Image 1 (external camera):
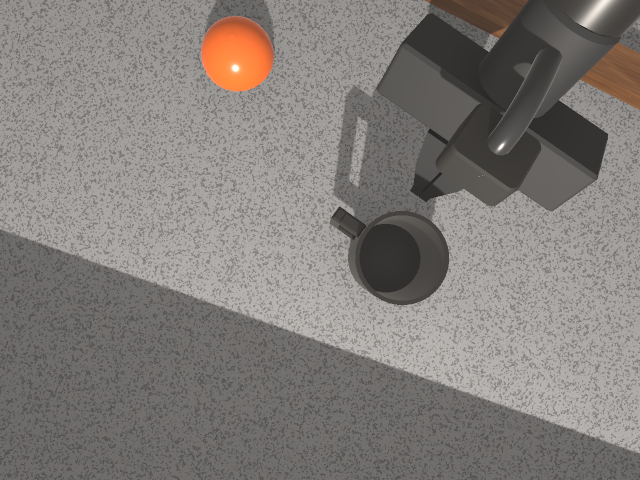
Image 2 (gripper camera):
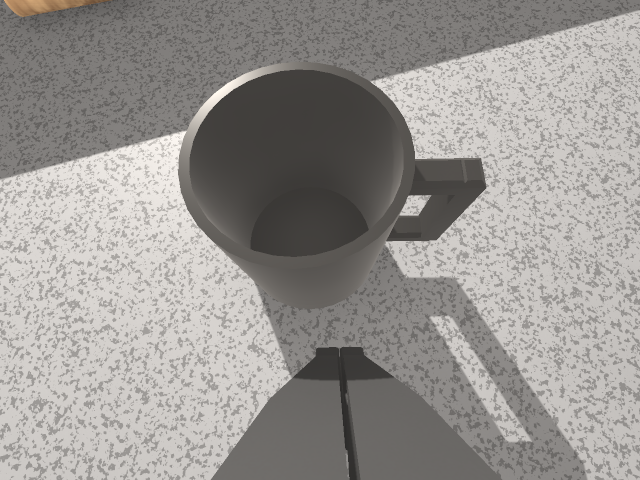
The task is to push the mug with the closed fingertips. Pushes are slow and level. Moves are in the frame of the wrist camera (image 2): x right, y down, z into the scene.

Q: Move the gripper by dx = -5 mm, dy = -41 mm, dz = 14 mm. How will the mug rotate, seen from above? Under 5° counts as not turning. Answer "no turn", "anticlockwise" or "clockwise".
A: no turn
